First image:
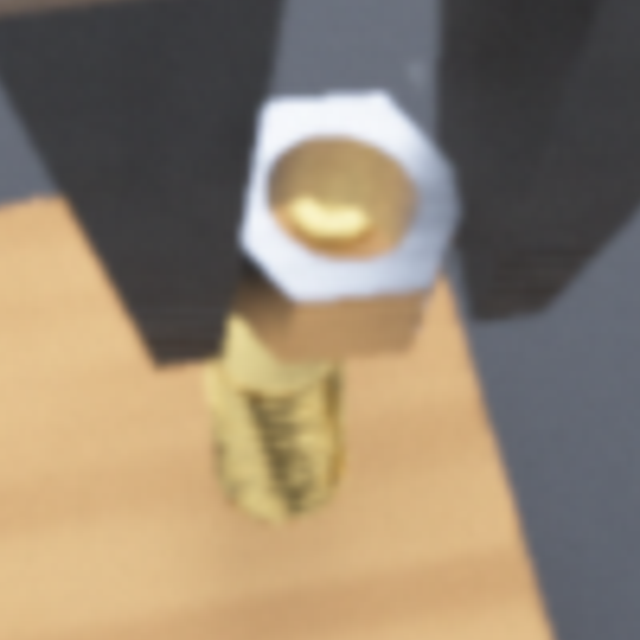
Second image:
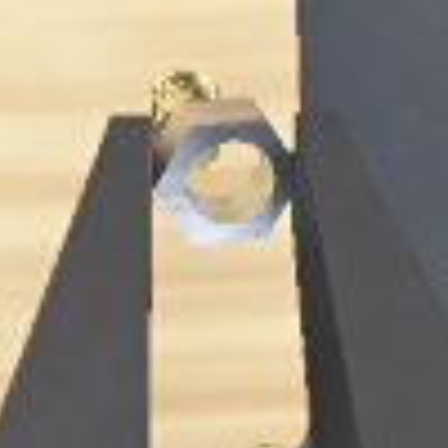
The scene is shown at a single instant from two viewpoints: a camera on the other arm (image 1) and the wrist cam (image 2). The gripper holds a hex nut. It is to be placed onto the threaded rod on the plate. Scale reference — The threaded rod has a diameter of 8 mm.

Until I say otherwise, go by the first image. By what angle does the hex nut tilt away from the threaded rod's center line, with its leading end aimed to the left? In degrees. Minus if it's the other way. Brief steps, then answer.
Leading end at [321, 266]
10 mm back along its center line: [349, 162]
If it were straight, that would be at [318, 155]
The difference has a component of 31.0 px to the right
At about 18.37 px/mm, that's 31.0 / 18.37 = 1.7 mm
Its tail end leans asin(1.7 / 10) = 10° that way, so its leading end points to the left
=> 10
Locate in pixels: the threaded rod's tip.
[274, 335]
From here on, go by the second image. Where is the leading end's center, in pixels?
[216, 156]
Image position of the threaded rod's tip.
[187, 138]
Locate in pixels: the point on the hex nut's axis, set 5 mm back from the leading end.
[226, 176]
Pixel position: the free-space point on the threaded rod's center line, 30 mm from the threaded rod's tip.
[192, 250]
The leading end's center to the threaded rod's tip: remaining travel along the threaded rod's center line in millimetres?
5.8 mm
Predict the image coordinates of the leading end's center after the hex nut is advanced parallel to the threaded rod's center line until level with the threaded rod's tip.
[214, 137]
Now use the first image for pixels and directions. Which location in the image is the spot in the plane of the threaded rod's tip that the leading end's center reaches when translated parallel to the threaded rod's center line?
[323, 328]
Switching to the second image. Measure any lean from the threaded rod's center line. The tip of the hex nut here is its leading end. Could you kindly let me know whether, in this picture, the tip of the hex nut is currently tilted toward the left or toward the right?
The tip is tilted toward the left.
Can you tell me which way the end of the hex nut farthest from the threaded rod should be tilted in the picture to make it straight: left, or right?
Left
